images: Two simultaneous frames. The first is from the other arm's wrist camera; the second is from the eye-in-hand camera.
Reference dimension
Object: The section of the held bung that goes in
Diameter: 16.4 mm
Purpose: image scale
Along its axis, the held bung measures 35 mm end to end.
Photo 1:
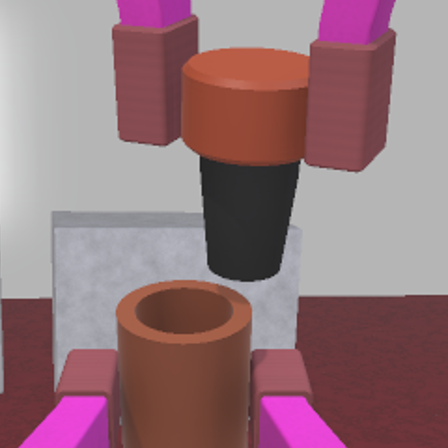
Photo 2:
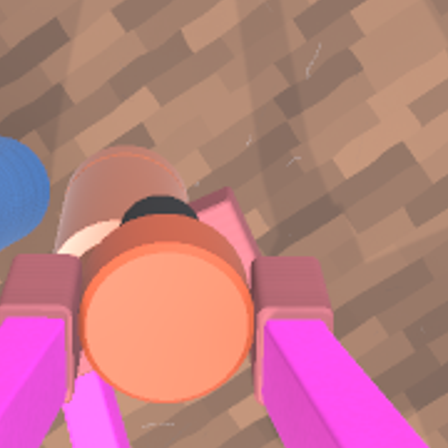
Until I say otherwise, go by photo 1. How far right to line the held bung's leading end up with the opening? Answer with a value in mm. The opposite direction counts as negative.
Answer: -10
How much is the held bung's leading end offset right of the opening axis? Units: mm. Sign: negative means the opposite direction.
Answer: 10
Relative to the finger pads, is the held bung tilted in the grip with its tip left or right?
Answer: left
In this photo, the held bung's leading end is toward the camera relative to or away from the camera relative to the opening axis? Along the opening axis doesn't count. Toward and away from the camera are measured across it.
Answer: away
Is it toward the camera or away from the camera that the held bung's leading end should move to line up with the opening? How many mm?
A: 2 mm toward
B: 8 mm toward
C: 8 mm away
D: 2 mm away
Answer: B
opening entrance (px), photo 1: [184, 309]
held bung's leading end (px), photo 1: [244, 265]
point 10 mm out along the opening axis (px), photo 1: [183, 256]
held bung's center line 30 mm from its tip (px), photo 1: [253, 93]
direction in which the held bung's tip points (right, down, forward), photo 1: [-0.02, 0.84, 0.55]
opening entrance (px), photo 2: [120, 288]
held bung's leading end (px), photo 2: [160, 234]
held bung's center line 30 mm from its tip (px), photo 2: [166, 313]
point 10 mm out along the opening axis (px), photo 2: [119, 314]
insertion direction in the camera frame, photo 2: [-0.02, -0.42, 0.91]
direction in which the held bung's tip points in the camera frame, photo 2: [-0.04, -0.42, 0.91]
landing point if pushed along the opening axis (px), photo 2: [160, 223]
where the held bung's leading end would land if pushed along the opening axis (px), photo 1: [243, 290]
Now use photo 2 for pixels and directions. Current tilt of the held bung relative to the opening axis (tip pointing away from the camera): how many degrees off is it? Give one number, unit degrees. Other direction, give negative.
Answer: 0
